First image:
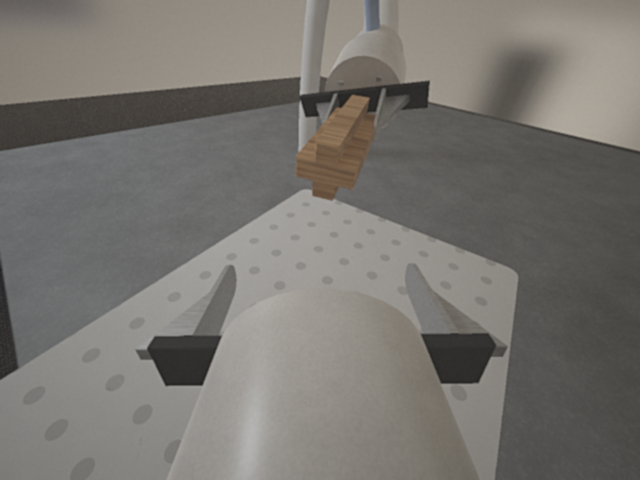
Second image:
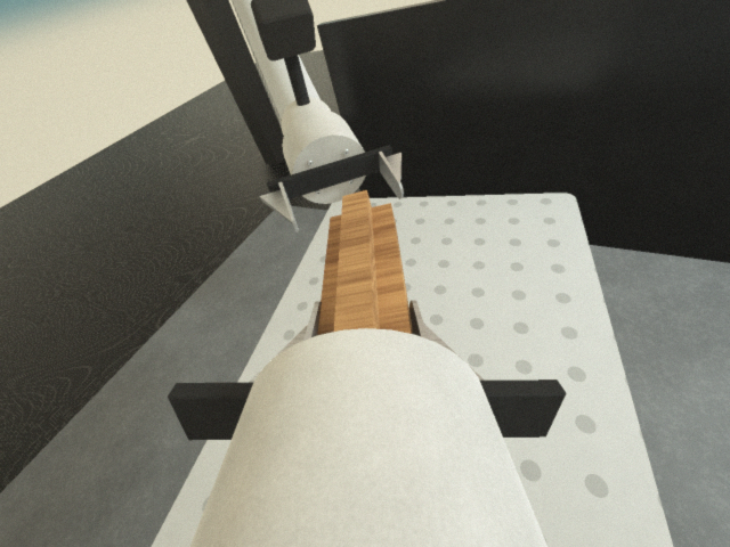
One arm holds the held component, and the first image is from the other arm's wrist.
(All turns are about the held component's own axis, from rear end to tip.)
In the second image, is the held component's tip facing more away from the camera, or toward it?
Away

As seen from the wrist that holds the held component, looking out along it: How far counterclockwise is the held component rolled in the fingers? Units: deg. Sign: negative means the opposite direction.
14

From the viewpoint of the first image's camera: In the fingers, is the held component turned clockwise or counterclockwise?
Clockwise

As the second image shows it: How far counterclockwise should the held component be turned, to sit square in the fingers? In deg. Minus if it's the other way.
-14

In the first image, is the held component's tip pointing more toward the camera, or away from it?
Toward
